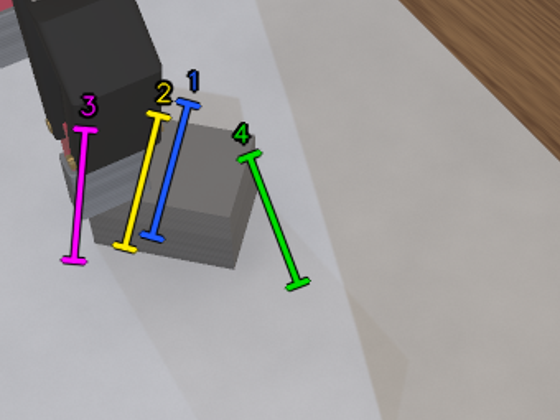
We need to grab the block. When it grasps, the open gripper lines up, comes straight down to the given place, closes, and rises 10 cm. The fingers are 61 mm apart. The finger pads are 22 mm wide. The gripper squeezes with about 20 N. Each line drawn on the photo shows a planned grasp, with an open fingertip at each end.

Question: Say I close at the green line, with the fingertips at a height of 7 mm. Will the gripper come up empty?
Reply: Yes.
